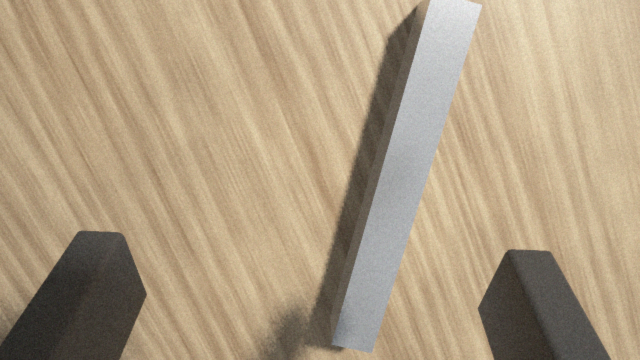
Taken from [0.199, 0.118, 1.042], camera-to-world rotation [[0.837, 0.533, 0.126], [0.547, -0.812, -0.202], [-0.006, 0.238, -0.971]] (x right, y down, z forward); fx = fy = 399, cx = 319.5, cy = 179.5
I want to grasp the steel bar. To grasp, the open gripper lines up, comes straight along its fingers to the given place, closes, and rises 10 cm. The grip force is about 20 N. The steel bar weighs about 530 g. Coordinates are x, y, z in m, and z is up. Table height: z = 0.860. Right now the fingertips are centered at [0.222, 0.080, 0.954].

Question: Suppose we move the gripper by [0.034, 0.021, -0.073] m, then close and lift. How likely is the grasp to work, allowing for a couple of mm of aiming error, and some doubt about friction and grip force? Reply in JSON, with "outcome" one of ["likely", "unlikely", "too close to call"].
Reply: {"outcome": "too close to call"}

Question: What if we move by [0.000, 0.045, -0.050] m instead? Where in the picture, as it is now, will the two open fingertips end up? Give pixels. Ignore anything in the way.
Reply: [264, 97] and [514, 108]

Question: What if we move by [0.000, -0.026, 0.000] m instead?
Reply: [90, 344] and [425, 358]

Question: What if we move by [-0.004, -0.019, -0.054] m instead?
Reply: [169, 235] and [393, 245]

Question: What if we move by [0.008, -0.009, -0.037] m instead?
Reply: [195, 247] and [446, 258]

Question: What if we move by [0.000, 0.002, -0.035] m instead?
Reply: [188, 213] and [450, 224]

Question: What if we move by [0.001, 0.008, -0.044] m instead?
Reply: [207, 192] and [454, 202]

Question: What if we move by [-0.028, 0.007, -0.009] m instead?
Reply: [63, 172] and [403, 187]
